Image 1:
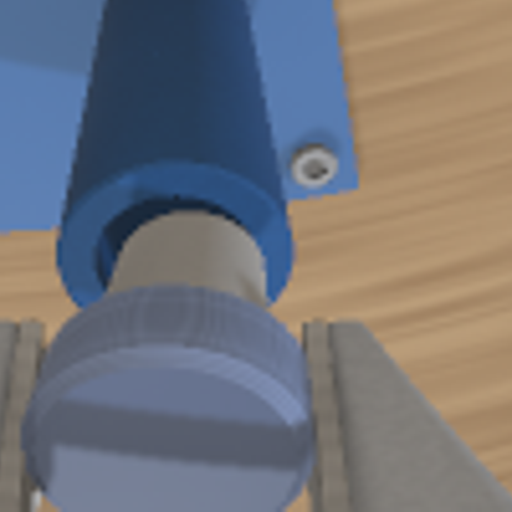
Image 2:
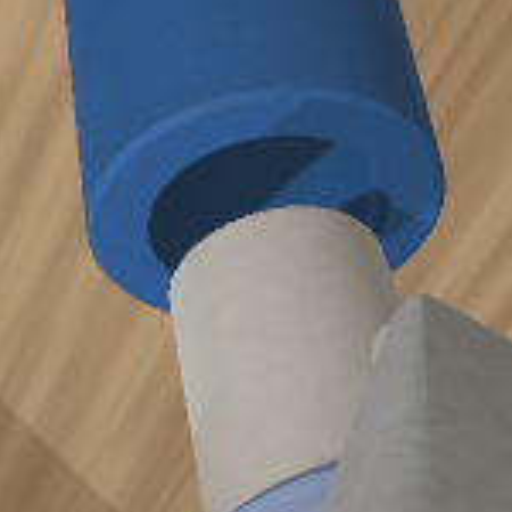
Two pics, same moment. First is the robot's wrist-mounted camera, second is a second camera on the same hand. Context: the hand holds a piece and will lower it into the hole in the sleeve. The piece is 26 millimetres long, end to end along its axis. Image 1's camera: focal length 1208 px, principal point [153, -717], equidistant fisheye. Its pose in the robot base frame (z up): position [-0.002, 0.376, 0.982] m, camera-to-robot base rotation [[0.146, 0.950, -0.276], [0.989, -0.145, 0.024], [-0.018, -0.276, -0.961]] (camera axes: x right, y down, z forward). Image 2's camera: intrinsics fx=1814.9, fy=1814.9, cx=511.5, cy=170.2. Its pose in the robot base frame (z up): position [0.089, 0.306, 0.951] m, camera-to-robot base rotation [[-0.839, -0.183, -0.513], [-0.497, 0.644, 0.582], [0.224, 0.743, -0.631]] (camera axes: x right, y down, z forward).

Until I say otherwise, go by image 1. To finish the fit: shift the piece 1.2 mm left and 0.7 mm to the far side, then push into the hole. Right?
Not yet. Tilt the piece's back end 4° right, pivoting on its tip. Then make that move, and slide it straight in.

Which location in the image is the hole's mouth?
[175, 260]

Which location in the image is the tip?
[191, 270]

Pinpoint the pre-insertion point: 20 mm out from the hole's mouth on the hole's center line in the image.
[174, 397]

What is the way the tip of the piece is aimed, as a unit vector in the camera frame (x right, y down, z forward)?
[0.08, 0.31, 0.95]

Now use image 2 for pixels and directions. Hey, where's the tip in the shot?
[277, 281]

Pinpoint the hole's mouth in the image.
[270, 218]

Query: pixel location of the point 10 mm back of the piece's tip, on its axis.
[320, 437]

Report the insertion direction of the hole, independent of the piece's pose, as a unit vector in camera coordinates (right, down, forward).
[-0.22, -0.74, 0.63]

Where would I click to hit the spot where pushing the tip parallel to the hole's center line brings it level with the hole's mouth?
[269, 235]

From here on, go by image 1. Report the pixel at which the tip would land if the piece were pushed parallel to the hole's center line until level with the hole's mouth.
[190, 252]
